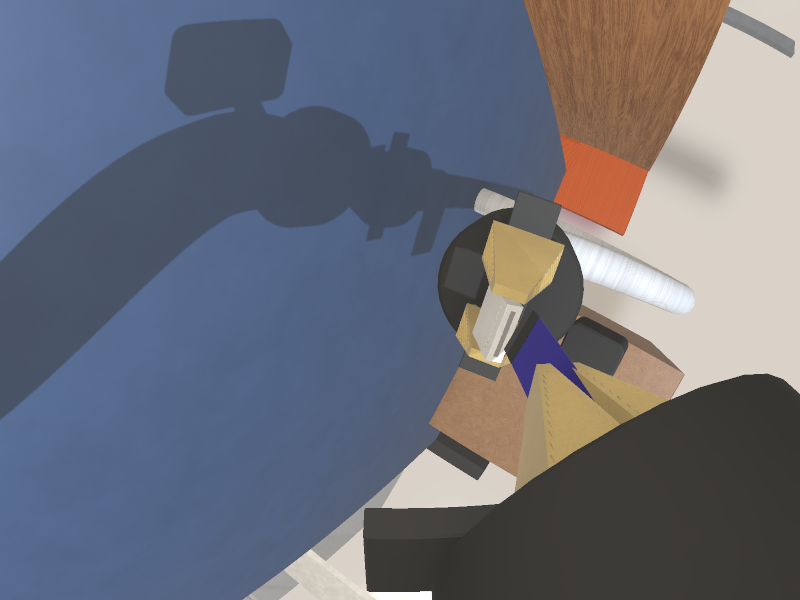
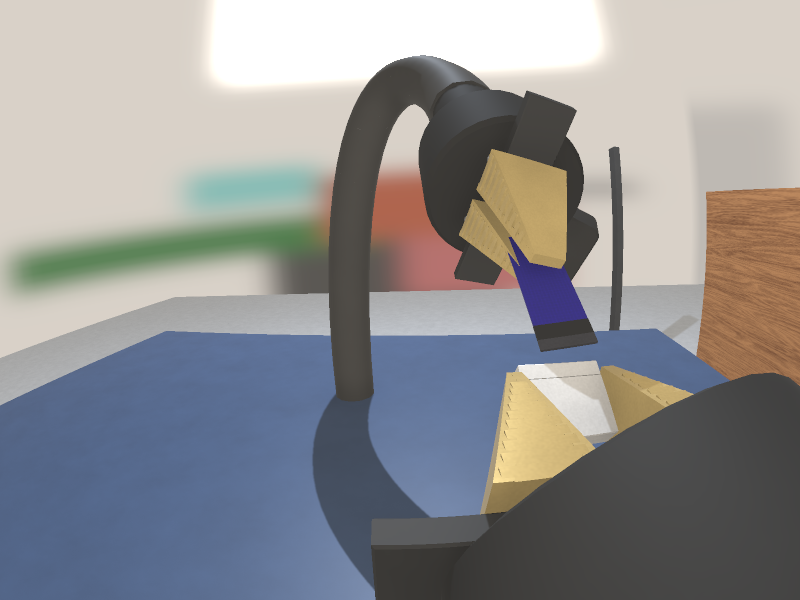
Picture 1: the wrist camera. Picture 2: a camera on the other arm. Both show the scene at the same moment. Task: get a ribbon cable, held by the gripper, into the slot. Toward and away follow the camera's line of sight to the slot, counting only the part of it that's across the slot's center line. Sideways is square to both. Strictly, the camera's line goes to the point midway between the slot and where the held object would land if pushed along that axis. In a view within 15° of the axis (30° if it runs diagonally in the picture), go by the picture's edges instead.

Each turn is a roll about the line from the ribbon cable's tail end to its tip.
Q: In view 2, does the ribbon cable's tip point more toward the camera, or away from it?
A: toward
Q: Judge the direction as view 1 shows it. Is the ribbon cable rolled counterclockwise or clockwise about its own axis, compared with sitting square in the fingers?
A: clockwise
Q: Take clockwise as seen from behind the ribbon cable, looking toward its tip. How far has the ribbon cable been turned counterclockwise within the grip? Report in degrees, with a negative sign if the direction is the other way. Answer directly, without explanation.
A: -21
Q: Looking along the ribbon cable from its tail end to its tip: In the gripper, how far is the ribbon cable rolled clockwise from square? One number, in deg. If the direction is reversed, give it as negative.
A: 21
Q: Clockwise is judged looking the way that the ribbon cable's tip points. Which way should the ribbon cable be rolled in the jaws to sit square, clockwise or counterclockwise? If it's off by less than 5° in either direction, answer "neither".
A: counterclockwise
